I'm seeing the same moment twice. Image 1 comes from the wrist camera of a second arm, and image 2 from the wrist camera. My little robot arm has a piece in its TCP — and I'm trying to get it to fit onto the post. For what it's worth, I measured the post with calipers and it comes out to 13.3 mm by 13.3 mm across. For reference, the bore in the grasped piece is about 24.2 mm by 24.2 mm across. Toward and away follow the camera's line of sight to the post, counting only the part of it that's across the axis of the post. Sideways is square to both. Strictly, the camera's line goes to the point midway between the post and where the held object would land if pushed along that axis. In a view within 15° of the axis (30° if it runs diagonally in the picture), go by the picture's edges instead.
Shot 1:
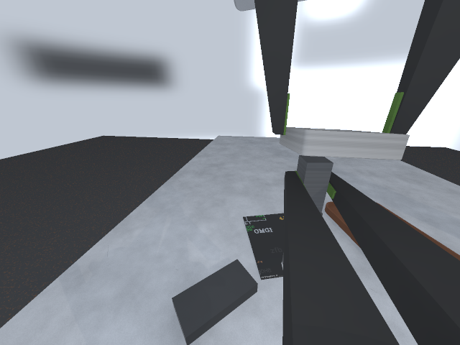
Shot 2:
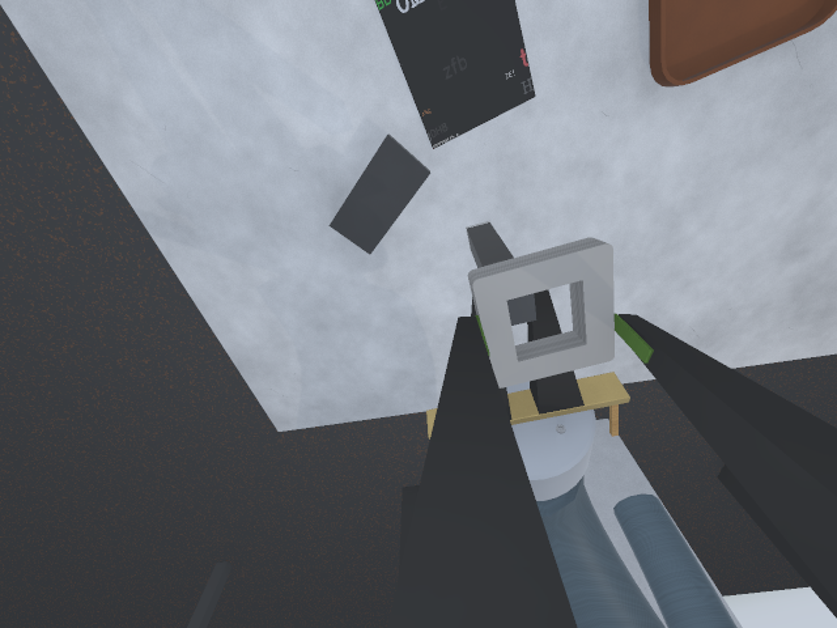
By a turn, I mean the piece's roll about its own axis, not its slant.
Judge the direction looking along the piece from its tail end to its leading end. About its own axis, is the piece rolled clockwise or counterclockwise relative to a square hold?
counterclockwise
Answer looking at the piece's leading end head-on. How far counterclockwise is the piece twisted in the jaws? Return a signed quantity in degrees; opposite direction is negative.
-15
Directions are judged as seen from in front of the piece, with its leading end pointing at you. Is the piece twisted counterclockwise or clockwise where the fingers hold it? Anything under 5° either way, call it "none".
clockwise
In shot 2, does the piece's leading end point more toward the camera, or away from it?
away
